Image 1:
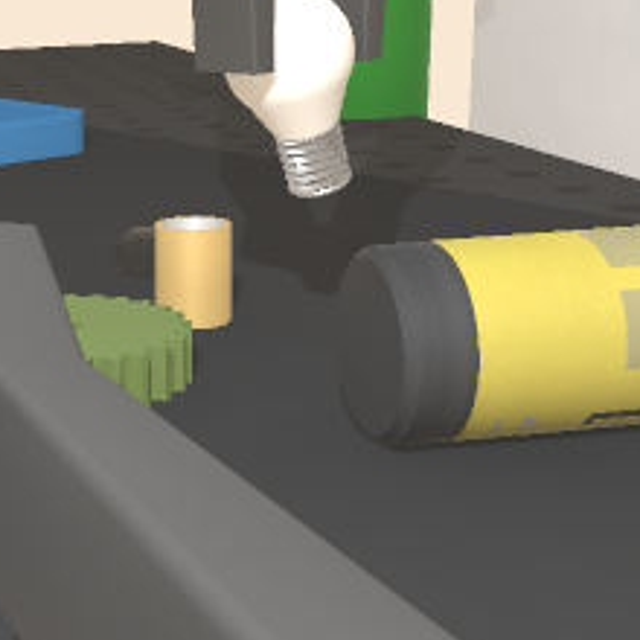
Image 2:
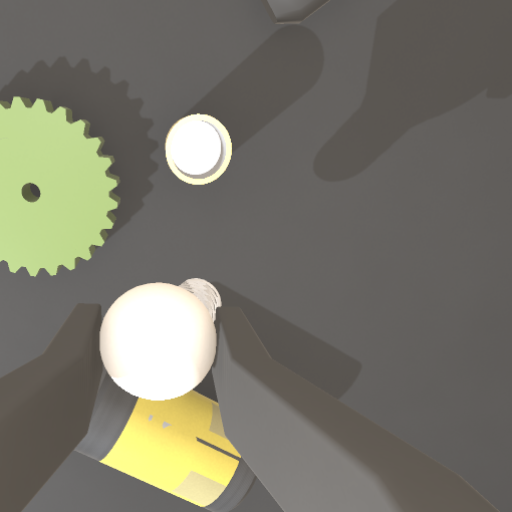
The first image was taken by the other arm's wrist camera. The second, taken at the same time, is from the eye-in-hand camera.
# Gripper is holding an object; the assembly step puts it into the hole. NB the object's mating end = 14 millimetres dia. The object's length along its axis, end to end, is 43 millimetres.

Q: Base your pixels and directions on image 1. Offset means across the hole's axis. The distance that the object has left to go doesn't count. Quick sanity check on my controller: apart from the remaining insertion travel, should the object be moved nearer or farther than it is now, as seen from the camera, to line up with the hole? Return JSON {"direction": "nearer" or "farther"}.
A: {"direction": "farther"}

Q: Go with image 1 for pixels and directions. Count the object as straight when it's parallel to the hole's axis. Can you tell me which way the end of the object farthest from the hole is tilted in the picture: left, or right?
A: Left

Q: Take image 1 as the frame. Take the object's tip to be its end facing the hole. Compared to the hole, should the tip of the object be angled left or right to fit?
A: Left.

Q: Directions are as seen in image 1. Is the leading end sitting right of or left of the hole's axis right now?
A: Right

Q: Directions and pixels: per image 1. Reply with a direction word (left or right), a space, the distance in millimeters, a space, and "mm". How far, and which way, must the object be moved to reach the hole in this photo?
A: left 28.4 mm

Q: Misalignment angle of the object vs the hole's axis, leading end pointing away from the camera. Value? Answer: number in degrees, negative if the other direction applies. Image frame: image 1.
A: 16
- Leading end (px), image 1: (320, 182)
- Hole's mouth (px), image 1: (192, 223)
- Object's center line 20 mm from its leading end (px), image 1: (299, 98)
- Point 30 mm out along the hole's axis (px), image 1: (192, 98)
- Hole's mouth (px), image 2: (198, 150)
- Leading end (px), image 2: (198, 301)
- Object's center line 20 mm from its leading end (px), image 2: (173, 326)
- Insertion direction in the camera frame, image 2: [-0.03, -0.39, 0.92]
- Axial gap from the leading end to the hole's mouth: 14.6 mm
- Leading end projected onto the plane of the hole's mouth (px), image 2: (195, 286)
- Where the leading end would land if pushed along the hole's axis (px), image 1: (319, 248)

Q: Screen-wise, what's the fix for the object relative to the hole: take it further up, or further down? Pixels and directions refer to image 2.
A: Take it further up on the screen.

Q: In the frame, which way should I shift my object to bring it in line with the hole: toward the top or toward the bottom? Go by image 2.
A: top
